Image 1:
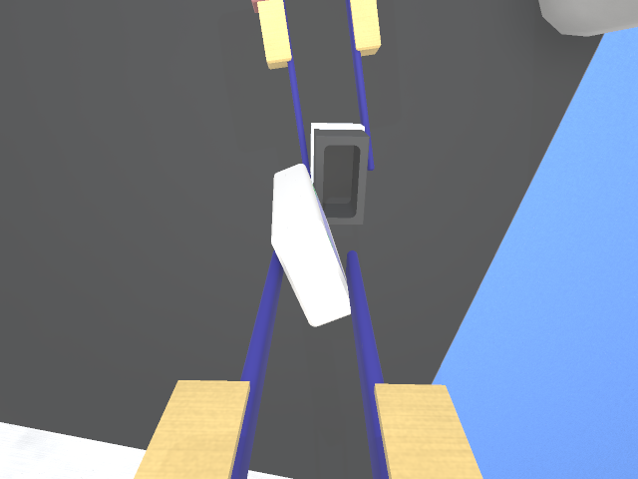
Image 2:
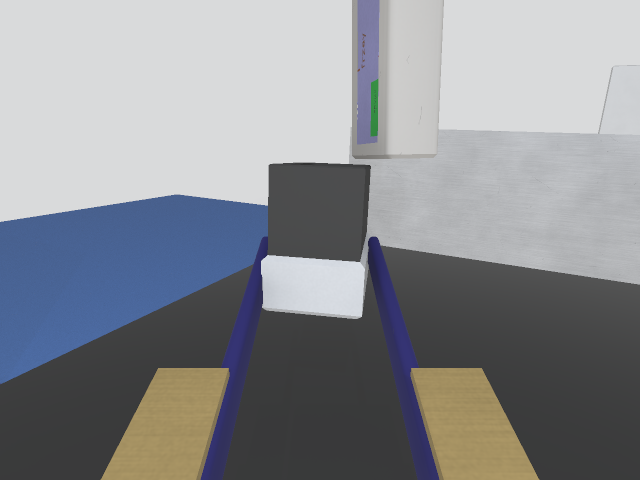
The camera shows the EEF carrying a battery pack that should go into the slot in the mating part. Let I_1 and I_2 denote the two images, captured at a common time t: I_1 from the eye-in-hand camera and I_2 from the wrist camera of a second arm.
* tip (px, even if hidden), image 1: x=301, y=200
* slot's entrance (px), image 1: x=340, y=182
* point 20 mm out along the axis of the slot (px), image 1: x=344, y=193
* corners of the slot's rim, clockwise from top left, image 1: x=324, y=144, x=360, y=145, x=356, y=217, x=322, y=217
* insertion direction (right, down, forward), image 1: [-0.04, -0.39, 0.92]
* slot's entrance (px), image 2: x=327, y=164
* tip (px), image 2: x=390, y=158
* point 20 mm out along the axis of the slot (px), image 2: x=330, y=100
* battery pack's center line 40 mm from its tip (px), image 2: x=392, y=31
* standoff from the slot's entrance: 2.7 mm
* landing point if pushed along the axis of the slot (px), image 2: x=389, y=166
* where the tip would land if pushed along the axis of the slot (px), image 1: x=301, y=199

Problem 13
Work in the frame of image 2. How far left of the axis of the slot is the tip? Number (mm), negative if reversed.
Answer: -20.6

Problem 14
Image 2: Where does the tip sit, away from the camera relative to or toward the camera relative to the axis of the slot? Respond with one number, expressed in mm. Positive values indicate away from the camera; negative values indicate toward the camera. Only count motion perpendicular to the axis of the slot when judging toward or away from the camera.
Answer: +7.8

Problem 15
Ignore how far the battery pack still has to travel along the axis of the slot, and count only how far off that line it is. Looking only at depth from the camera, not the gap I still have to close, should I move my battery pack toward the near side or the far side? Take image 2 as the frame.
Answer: Toward the near side.

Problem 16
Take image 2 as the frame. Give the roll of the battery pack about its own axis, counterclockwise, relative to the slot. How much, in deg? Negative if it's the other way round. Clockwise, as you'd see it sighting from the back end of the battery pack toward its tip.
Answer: +22.0

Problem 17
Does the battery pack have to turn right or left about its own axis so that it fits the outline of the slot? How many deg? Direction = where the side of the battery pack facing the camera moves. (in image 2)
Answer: left, 22.0 deg

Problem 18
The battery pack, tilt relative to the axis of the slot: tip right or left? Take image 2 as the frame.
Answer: right

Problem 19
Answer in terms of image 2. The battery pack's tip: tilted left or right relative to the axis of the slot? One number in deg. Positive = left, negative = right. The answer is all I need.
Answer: -3.0

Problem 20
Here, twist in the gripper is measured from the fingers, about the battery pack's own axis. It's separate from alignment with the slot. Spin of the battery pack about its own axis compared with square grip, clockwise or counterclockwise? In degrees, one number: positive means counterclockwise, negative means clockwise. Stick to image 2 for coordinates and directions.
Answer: +22.0
